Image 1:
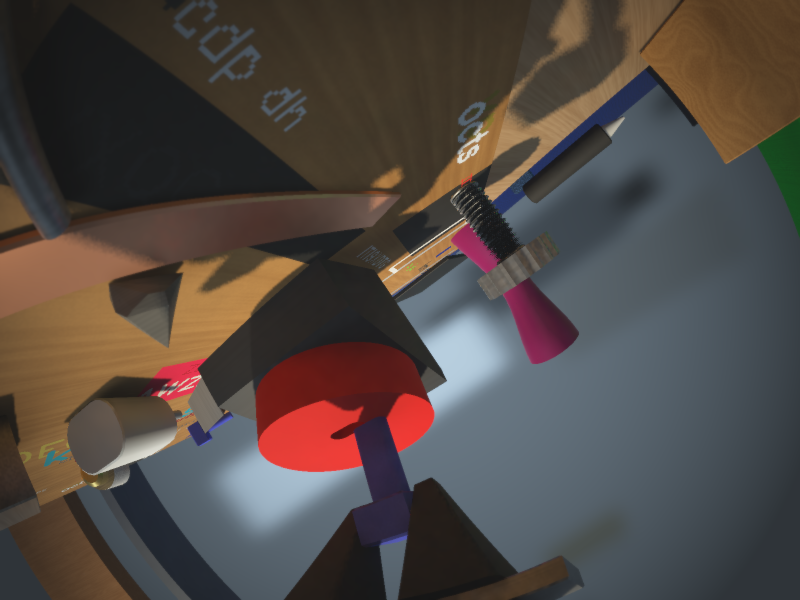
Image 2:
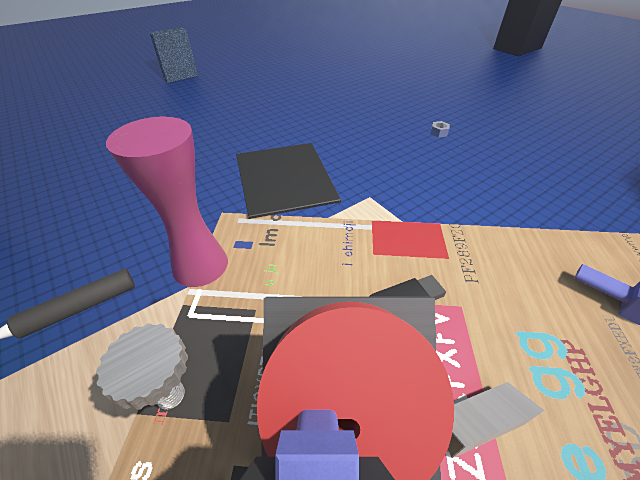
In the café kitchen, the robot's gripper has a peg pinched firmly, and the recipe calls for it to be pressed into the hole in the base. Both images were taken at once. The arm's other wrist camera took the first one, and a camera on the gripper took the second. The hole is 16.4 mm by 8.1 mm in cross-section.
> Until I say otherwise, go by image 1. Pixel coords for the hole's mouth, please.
(347, 431)

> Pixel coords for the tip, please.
(370, 425)

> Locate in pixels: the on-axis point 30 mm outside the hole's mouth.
(366, 502)

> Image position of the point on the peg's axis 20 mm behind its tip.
(383, 471)

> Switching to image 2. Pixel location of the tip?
(317, 418)

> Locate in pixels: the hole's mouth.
(338, 429)

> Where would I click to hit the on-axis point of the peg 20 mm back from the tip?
(317, 445)

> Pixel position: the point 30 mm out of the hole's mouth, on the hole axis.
(344, 478)

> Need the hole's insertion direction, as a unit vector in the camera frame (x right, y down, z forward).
[0.00, 0.10, 1.00]

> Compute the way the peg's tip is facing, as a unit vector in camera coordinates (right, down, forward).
[0.00, 0.10, 1.00]

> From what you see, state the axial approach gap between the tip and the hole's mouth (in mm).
0.1

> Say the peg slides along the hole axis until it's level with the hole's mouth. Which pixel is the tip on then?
(317, 418)

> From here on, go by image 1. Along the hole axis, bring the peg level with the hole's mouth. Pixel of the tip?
(369, 424)

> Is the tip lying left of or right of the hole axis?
Right

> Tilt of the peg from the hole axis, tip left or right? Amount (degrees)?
0°

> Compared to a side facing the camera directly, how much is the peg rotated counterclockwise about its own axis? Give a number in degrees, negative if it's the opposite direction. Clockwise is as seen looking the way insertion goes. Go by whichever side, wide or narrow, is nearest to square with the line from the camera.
+31

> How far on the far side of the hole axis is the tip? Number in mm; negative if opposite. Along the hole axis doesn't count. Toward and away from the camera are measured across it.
-0.9

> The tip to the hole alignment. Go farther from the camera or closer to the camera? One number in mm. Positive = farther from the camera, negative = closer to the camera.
+0.9
